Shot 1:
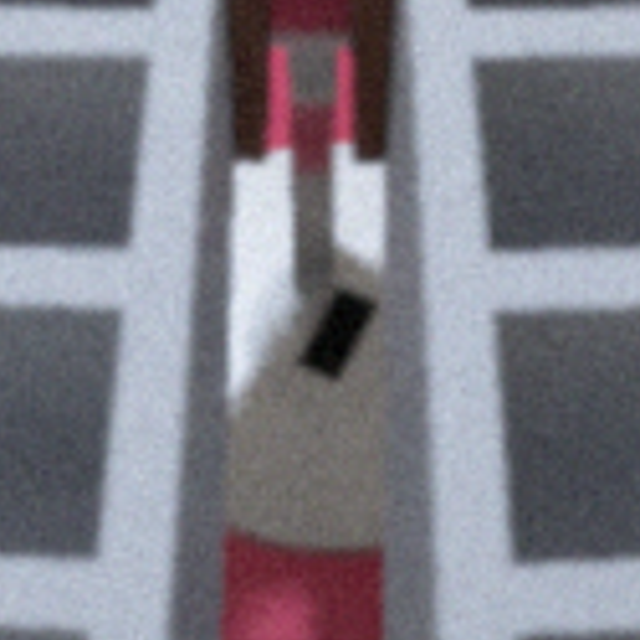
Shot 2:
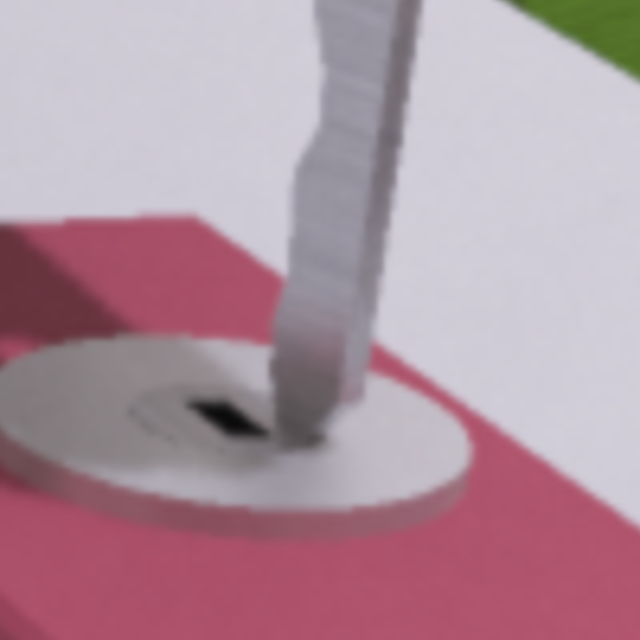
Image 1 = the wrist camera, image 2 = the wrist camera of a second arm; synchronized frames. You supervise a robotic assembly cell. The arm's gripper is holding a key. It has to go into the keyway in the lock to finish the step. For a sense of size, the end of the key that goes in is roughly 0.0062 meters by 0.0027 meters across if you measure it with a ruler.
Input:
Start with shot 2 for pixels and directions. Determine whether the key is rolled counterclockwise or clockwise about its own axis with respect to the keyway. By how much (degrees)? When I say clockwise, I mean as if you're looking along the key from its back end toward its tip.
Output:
Counterclockwise, 25°
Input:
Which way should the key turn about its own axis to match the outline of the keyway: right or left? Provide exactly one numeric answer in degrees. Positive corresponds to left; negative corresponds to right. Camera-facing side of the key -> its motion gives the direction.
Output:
25
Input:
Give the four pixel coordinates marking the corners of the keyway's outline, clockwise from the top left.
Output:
(180, 402), (225, 399), (276, 437), (230, 440)
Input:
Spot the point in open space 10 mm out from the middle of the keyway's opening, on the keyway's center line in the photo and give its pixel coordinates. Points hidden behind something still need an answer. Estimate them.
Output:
(246, 262)
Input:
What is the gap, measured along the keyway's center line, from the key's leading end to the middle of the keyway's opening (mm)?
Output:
0.2 mm
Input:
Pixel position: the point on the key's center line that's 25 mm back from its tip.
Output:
(360, 33)
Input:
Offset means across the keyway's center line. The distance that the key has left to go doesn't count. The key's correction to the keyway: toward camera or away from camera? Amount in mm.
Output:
Away from camera, 1.1 mm.
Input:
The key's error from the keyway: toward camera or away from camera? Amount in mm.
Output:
Toward camera, 1.1 mm.
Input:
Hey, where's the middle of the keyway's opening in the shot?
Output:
(228, 419)
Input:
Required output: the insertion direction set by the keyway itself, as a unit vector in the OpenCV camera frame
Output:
[-0.14, 0.90, 0.41]
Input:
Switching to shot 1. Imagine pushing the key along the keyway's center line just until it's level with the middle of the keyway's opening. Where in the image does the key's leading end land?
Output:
(313, 274)
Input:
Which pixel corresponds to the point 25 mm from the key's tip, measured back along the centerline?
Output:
(312, 34)
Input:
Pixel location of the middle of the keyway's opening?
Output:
(338, 333)
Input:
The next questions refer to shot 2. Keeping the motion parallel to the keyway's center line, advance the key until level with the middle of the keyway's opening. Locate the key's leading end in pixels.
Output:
(302, 435)
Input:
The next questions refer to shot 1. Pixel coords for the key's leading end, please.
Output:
(313, 273)
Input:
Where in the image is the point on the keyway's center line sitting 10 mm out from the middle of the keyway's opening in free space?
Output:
(340, 255)
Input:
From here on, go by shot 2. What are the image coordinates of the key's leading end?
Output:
(303, 432)
